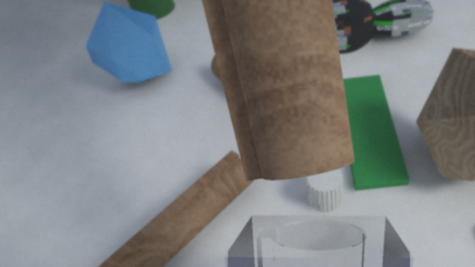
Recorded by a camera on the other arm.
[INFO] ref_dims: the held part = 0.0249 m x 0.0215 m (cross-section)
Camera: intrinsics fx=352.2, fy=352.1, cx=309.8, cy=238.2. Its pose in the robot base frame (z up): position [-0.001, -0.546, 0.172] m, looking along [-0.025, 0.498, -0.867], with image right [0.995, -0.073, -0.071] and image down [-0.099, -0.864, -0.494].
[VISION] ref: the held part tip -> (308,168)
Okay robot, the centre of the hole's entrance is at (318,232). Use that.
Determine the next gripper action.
Tilt the held part's back end 10.2 degrees right, pivoting on its tip. Move the held part 2.5 mm right and 0.9 mm farther from the camera. Then slide it straight in.
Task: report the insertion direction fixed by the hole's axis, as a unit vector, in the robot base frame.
[-0.10, -0.65, -0.75]
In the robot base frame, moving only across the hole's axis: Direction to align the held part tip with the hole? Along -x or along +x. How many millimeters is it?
+x, 2.5 mm
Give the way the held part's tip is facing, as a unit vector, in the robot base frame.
[0.08, -0.65, -0.76]
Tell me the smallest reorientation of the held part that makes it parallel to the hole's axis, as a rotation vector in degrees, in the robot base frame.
[0, 8, -7]
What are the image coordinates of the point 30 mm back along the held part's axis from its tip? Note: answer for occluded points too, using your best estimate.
(280,21)
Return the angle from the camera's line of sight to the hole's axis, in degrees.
71.7 degrees
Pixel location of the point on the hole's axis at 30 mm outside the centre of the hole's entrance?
(318,103)
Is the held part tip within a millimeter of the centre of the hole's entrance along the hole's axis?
No
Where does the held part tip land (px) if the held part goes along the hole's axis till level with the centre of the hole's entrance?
(308,234)
